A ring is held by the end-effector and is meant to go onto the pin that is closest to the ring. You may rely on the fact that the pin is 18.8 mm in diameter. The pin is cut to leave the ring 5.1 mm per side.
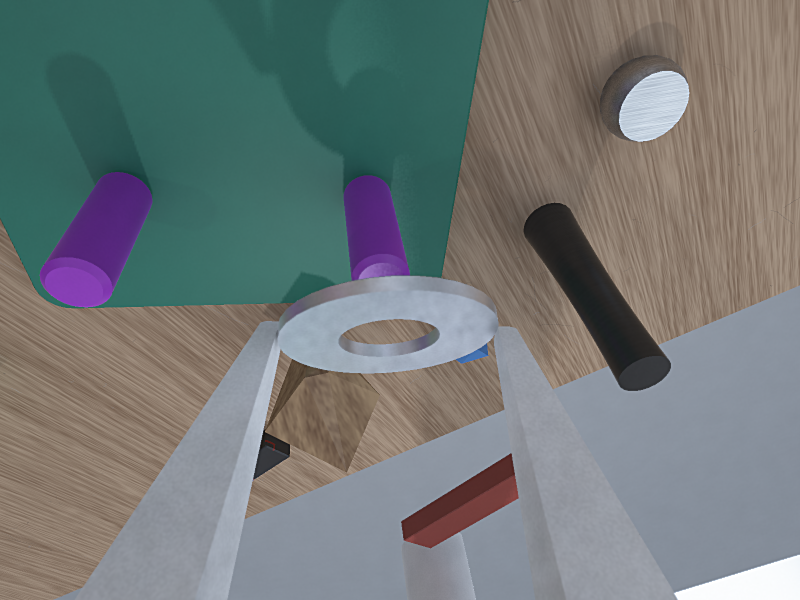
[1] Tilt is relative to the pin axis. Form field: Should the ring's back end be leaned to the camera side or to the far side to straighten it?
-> The back end should be leaned 23° to the camera side.

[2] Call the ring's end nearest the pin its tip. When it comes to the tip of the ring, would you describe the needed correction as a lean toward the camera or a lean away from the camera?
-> Away

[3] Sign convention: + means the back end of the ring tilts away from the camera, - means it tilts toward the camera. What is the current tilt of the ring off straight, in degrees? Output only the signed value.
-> +23

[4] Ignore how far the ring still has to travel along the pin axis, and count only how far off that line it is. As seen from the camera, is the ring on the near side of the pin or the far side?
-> far

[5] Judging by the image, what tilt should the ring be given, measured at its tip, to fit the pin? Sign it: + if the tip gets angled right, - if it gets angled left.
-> -5°

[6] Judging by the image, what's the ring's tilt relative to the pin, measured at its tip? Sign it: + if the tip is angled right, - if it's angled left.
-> 5°

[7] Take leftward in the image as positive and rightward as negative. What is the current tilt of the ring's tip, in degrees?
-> -5°
